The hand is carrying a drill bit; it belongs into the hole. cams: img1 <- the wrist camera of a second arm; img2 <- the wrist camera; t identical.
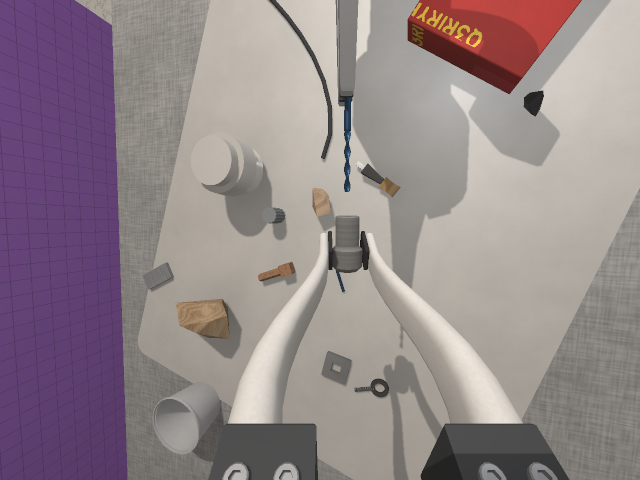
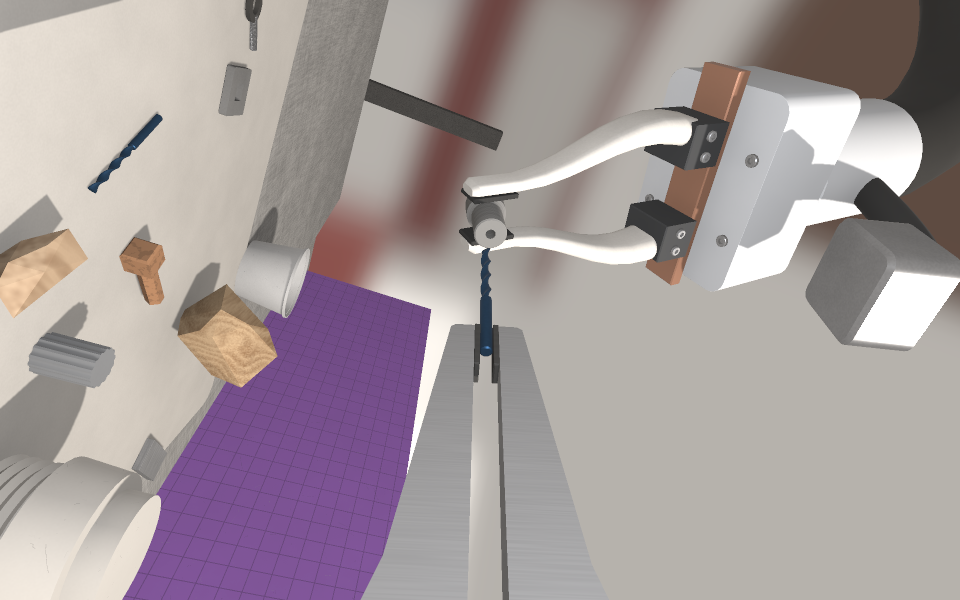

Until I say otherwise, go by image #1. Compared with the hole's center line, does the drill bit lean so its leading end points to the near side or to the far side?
Near side
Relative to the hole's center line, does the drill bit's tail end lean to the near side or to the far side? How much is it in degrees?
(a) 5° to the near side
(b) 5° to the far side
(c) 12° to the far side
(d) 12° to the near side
b
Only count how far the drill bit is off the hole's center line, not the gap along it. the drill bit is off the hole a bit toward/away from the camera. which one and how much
away, 2.5 mm
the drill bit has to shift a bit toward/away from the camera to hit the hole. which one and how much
toward, 2.5 mm
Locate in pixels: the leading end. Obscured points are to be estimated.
(347, 191)
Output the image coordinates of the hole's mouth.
(347, 216)
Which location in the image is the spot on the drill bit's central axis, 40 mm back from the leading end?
(347, 99)
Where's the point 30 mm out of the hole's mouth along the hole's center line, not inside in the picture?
(348, 145)
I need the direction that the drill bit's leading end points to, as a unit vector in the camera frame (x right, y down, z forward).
[0.00, 1.00, 0.08]
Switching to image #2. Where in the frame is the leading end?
(485, 250)
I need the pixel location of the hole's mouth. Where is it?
(490, 234)
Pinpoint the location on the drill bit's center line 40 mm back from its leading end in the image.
(486, 330)
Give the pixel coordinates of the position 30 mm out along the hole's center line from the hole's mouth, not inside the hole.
(501, 284)
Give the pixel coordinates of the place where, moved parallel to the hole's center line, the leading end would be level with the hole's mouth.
(482, 234)
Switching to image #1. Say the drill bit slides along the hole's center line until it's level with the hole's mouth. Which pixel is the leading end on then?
(346, 215)
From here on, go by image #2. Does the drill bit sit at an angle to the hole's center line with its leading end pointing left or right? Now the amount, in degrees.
Right, 5°
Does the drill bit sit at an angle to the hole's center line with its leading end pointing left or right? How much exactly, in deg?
Right, 5°
